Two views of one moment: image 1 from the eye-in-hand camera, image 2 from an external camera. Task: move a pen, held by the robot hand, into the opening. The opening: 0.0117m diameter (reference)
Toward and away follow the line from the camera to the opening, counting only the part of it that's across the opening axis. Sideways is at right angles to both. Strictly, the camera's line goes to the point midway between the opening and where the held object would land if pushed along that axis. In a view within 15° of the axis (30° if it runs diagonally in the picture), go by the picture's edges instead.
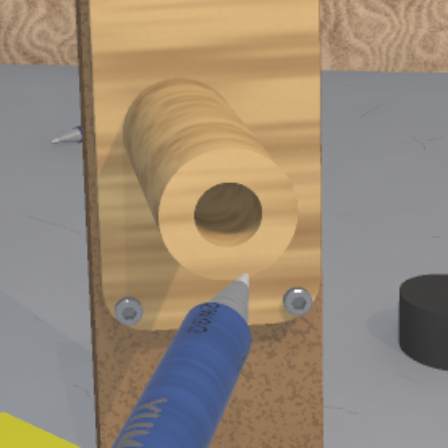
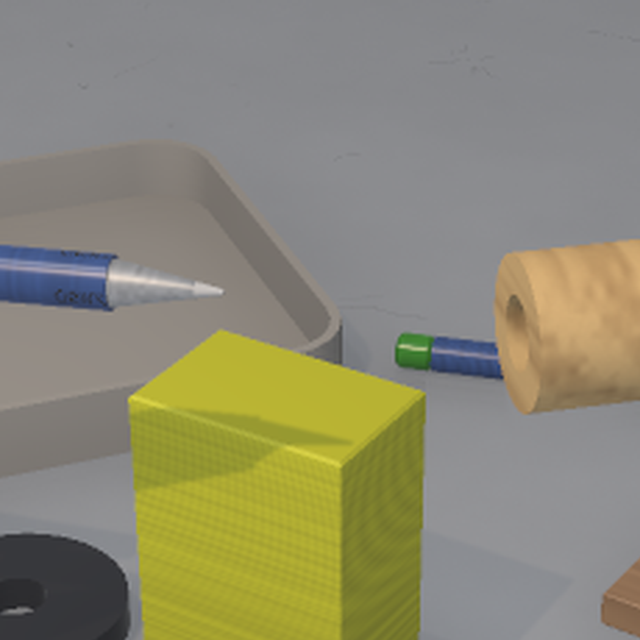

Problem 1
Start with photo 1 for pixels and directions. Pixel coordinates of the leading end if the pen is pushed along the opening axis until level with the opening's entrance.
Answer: (186, 170)
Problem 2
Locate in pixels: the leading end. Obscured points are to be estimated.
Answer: (245, 275)
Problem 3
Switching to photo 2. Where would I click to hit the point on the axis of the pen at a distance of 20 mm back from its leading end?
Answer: (90, 281)
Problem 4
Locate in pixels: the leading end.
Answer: (223, 292)
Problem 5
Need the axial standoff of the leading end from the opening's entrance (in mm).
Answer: 42.6
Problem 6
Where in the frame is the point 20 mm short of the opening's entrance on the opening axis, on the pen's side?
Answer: (386, 348)
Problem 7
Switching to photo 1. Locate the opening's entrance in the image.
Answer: (228, 214)
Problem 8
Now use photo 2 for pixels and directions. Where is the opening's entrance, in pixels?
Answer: (517, 334)
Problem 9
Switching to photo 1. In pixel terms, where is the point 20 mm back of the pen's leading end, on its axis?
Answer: (210, 348)
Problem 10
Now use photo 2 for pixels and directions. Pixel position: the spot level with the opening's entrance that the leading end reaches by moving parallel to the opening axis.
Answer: (506, 262)
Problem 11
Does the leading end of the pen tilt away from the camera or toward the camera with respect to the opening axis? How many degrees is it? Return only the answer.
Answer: 23 deg toward
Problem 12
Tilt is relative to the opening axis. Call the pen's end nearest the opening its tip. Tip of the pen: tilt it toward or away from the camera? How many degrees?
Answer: Away, 23°
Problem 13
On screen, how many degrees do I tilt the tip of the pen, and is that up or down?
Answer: 11°, up
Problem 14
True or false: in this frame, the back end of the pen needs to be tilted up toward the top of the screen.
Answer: False
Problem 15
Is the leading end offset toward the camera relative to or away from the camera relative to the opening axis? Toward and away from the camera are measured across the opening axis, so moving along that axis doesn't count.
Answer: Away
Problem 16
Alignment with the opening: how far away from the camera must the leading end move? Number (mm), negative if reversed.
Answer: -1.9
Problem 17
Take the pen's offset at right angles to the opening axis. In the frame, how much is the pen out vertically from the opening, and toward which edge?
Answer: 10.6 mm, toward the top edge
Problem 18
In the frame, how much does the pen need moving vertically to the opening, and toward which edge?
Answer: 10.6 mm, toward the bottom edge
